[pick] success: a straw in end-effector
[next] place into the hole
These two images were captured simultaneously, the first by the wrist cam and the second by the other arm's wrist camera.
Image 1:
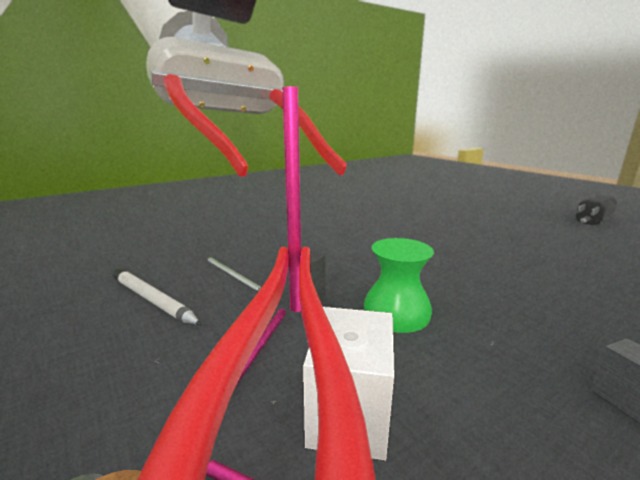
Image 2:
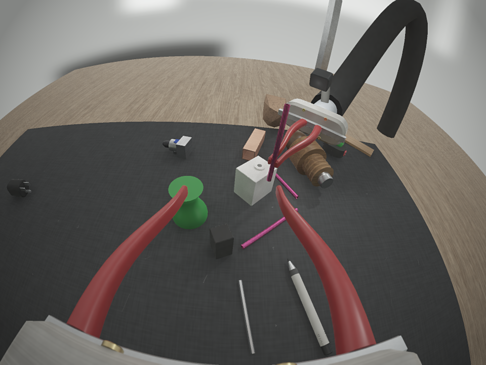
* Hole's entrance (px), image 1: (350, 336)
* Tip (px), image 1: (296, 308)
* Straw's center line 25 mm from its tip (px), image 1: (294, 255)
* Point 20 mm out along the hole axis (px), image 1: (352, 290)
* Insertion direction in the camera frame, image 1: [0.00, 0.93, 0.36]
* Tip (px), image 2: (268, 180)
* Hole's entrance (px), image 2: (259, 165)
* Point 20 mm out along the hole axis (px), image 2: (262, 151)
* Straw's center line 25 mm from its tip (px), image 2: (273, 161)
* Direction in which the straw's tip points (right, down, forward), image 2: [-0.12, 0.74, 0.67]
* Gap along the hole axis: 2 mm
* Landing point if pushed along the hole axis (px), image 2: (268, 181)
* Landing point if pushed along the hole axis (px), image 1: (296, 312)
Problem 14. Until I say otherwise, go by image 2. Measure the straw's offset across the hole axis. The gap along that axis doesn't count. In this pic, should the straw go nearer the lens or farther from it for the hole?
Farther
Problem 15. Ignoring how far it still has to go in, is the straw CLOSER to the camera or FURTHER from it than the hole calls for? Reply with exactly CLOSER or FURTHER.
CLOSER
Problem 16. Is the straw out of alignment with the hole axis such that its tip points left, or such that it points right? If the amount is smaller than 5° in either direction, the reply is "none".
none
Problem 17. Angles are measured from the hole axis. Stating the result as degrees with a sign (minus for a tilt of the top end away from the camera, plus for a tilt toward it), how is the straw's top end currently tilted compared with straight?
-2°
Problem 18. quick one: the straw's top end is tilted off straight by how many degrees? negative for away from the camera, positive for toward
-2°
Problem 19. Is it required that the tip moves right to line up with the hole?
No
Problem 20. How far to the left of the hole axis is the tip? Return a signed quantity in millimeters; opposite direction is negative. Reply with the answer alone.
-14
